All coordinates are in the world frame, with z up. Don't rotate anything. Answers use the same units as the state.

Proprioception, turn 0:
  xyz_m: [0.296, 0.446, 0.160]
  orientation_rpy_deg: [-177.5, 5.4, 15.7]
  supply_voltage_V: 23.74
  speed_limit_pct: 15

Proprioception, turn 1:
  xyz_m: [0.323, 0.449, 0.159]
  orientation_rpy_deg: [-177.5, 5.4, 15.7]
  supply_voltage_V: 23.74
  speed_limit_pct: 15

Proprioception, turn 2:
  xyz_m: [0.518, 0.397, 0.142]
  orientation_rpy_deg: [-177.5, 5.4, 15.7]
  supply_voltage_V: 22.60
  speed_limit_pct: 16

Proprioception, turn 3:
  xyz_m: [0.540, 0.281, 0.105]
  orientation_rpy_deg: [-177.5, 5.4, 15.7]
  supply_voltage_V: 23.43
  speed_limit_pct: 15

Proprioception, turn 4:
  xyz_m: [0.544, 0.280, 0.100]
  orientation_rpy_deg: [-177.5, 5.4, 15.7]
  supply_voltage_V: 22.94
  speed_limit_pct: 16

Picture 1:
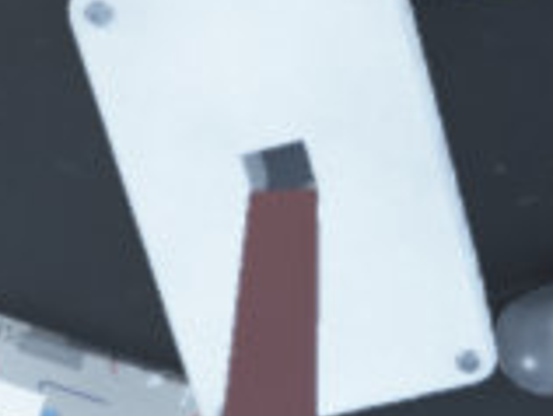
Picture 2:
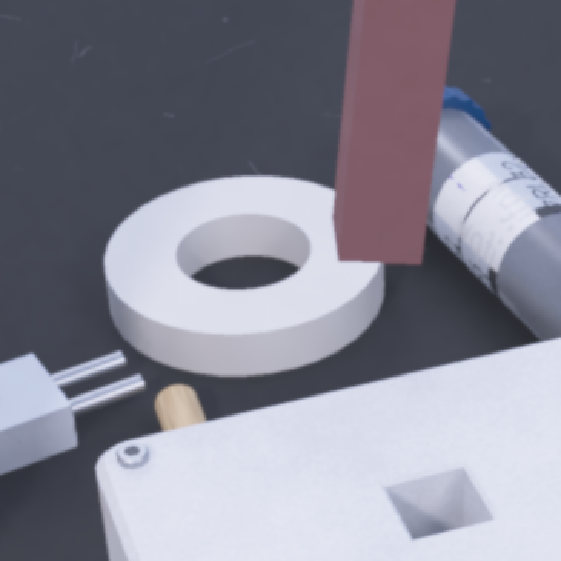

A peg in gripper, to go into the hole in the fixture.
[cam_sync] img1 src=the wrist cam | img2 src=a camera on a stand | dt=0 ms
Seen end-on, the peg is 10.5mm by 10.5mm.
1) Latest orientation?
[-177.5, 5.4, 15.7]
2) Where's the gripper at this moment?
[0.544, 0.280, 0.100]
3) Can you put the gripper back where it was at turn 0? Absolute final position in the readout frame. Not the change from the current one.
[0.296, 0.446, 0.160]
